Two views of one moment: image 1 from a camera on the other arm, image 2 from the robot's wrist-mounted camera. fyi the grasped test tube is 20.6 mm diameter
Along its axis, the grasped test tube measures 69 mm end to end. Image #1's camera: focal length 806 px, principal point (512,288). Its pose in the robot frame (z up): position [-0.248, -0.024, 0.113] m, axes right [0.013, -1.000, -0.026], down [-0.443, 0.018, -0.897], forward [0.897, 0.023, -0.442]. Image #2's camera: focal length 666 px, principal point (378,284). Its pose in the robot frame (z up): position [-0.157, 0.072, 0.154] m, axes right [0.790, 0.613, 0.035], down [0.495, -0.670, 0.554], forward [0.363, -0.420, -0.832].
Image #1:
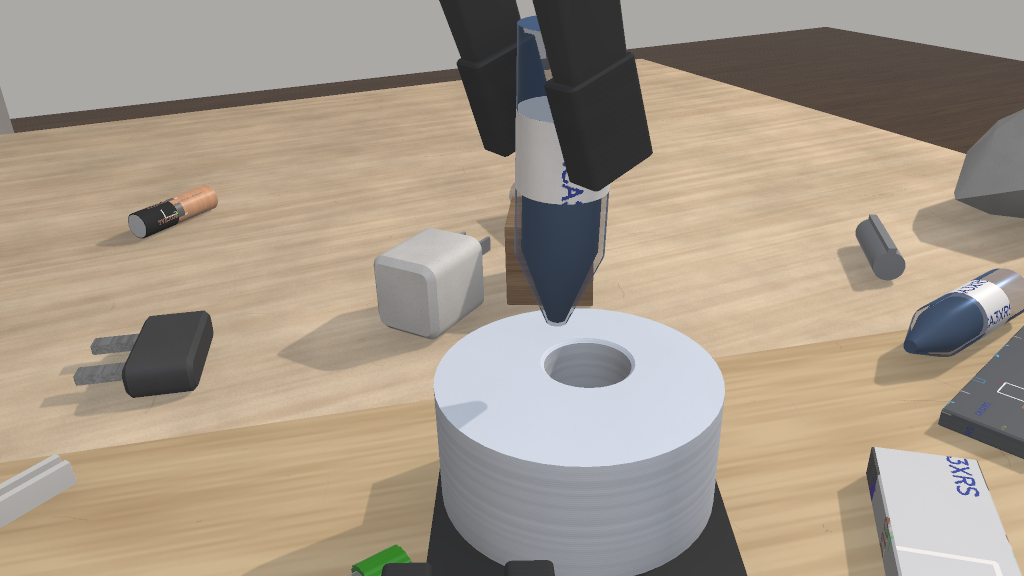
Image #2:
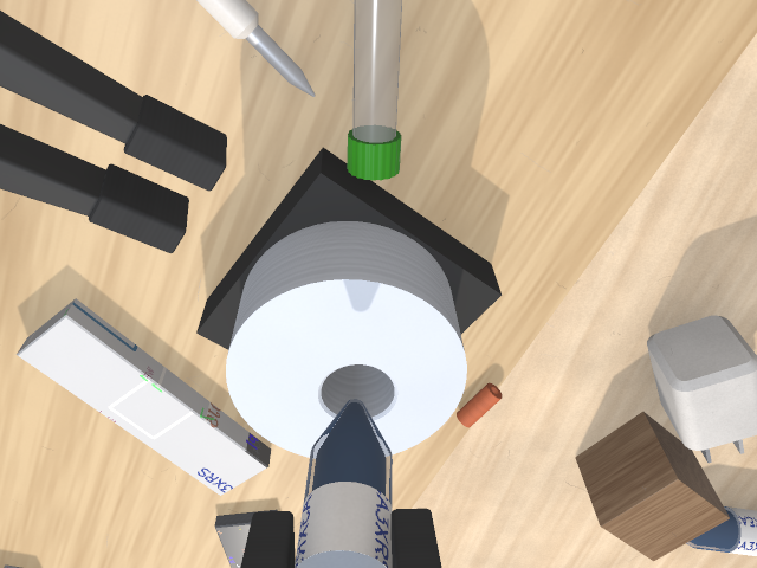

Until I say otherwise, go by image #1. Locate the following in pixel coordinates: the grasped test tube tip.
(556,320)

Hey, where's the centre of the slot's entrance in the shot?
(587,361)

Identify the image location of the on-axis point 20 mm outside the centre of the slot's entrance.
(588,291)

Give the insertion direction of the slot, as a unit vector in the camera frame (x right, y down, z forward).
[0.03, 0.90, 0.44]

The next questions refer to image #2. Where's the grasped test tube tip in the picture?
(355,405)

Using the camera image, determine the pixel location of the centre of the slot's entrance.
(357,394)

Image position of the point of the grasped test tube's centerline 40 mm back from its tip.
(346,532)

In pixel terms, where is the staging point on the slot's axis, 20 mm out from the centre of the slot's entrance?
(358,444)

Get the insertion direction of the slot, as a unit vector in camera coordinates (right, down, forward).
[-0.04, -0.55, 0.83]

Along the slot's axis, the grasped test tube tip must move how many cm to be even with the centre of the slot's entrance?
1.60 cm

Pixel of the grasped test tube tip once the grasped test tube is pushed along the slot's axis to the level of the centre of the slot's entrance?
(354,367)

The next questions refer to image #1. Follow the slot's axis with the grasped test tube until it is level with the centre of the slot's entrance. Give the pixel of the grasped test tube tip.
(556,377)

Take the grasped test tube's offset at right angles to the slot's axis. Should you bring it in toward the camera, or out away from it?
Out away from it

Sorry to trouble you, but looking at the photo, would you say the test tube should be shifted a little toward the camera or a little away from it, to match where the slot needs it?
away

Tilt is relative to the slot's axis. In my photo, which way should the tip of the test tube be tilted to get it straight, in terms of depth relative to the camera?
Toward the camera

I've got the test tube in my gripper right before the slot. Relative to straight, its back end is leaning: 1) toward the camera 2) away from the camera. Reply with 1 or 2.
1

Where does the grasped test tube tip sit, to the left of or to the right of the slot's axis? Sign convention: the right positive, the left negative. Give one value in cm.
-0.77

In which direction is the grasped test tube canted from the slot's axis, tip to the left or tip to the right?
left

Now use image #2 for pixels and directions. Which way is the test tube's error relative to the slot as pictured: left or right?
Left

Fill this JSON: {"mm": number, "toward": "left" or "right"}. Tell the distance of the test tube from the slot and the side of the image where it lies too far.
{"mm": 0.9, "toward": "left"}
